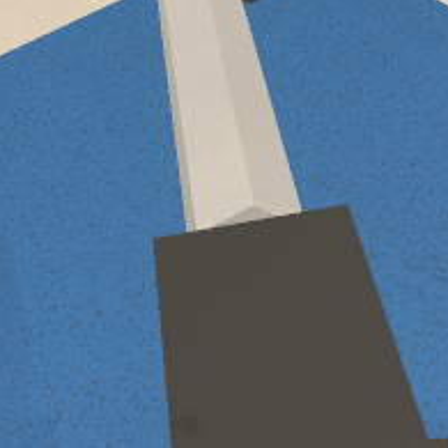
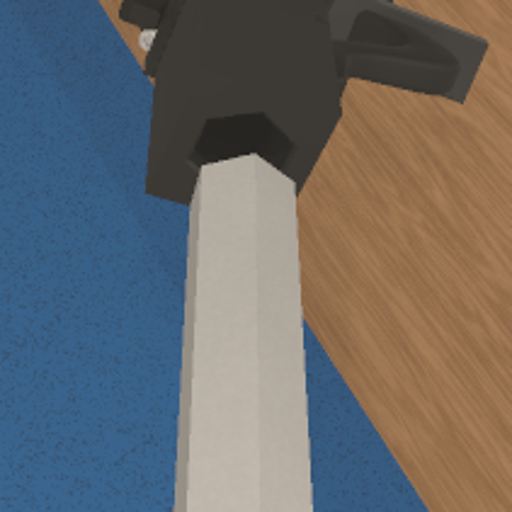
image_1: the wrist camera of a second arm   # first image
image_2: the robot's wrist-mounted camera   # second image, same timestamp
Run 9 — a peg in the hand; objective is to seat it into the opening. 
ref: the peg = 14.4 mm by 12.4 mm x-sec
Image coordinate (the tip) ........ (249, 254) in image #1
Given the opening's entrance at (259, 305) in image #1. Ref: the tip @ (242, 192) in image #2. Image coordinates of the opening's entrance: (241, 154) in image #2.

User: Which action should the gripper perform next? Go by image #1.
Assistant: Turn the peg 8° clockwise, as seen from its back end. Then slide it straight in.
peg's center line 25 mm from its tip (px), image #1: (225, 132)
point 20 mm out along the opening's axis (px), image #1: (235, 188)
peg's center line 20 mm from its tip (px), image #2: (242, 304)
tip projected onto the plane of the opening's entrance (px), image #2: (241, 154)
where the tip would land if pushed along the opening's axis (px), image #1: (260, 305)
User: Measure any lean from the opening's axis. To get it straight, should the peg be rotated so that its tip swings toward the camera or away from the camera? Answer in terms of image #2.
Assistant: Away from the camera
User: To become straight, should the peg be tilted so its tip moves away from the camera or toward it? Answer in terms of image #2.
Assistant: It should be tilted so its tip moves away from the camera.
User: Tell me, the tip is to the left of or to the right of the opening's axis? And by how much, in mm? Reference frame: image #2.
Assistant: 0.0 mm
